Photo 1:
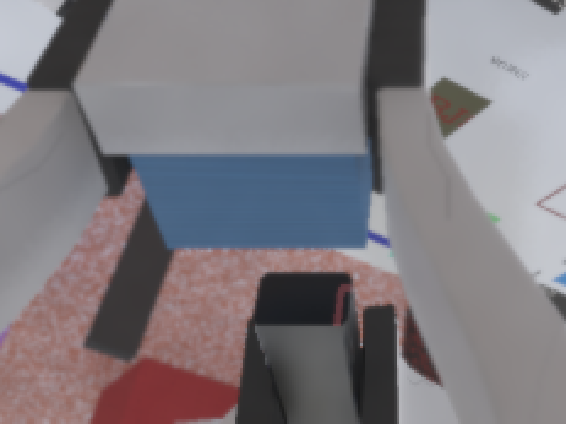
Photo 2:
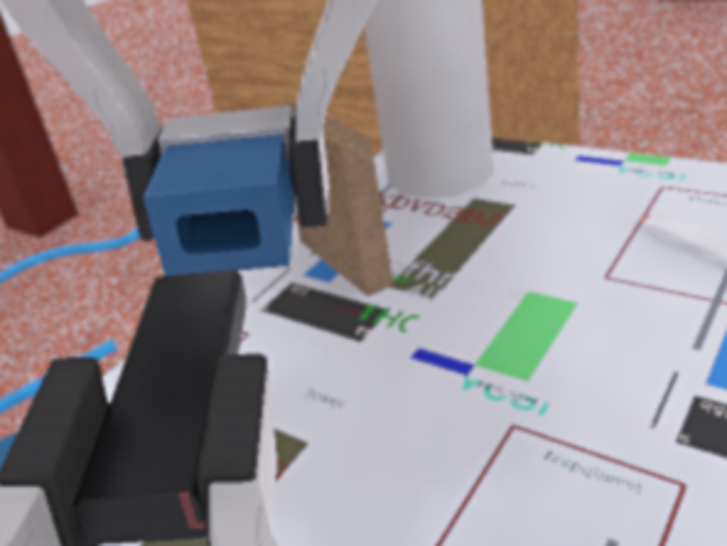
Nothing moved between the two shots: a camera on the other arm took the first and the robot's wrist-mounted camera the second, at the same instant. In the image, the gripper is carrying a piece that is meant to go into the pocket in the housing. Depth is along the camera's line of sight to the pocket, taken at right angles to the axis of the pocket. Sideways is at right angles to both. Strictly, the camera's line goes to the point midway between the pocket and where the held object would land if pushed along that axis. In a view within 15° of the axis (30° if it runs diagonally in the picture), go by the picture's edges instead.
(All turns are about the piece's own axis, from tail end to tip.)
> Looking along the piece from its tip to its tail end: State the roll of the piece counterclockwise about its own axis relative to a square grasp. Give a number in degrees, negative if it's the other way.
-5
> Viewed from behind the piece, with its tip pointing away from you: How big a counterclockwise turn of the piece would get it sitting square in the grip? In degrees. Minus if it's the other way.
-5
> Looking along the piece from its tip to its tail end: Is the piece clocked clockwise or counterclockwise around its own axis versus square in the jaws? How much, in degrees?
Clockwise, 5°
